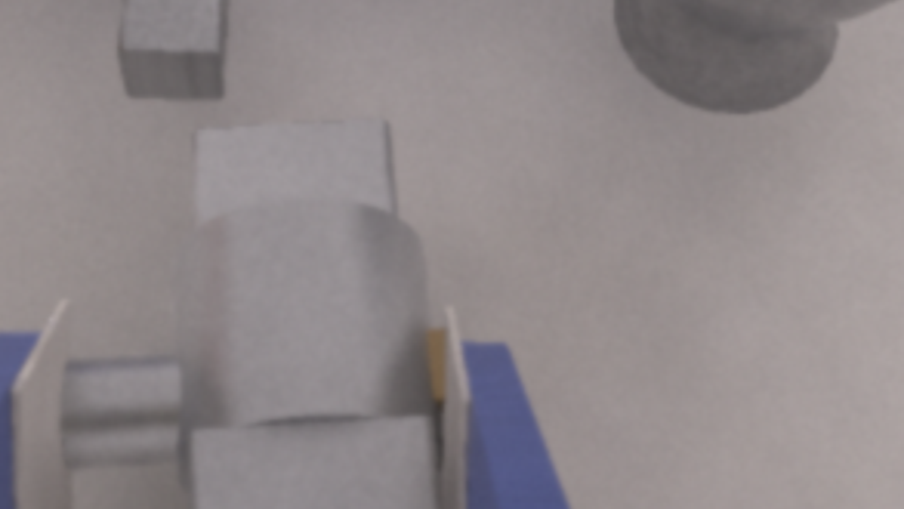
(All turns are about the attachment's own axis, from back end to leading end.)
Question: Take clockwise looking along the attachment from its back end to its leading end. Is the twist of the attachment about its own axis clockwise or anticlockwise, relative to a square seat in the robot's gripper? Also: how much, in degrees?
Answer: Anticlockwise, 0.1°
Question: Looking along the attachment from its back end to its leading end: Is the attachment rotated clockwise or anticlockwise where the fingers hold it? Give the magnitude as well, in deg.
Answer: Anticlockwise, 0.1°
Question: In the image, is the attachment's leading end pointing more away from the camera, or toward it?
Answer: Away
